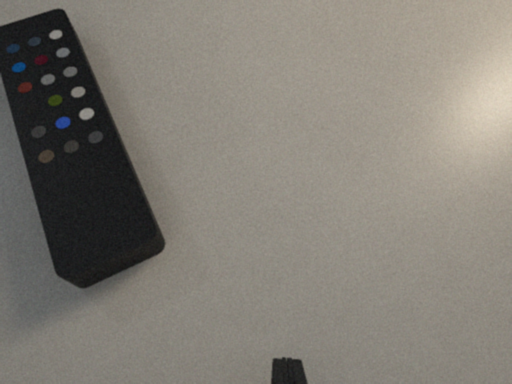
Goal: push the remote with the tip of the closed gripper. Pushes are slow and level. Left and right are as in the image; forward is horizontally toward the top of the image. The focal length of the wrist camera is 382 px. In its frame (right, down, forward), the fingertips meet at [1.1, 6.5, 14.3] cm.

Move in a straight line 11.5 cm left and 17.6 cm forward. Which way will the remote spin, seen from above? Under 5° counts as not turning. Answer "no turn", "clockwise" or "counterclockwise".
no turn

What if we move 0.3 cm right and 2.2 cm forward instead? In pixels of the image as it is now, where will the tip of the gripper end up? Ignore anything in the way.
[290, 306]
